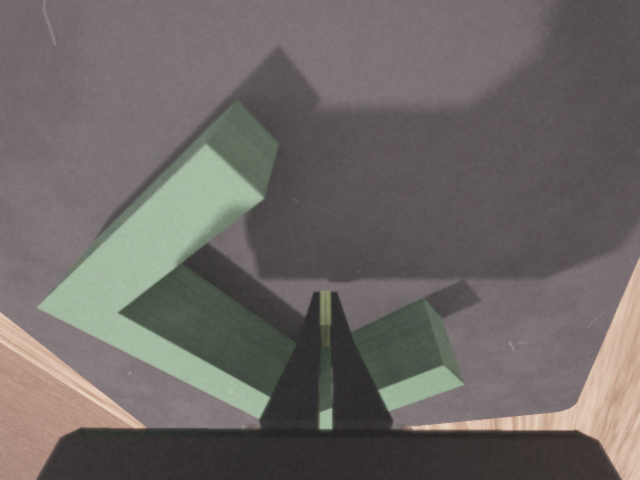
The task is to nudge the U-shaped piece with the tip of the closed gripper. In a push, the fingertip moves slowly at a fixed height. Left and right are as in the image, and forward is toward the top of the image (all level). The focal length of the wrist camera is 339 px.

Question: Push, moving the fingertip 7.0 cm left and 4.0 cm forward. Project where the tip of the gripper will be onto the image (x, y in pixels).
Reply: (104, 215)

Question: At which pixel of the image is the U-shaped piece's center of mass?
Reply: (257, 325)

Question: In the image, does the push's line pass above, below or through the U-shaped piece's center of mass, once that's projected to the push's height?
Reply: Above it

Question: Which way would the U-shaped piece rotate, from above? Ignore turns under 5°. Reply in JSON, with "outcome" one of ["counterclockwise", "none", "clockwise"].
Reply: {"outcome": "counterclockwise"}

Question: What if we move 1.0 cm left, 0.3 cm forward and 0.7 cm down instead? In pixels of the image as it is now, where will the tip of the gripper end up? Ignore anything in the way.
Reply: (299, 283)

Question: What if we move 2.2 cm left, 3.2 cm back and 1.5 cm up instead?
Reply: (271, 382)
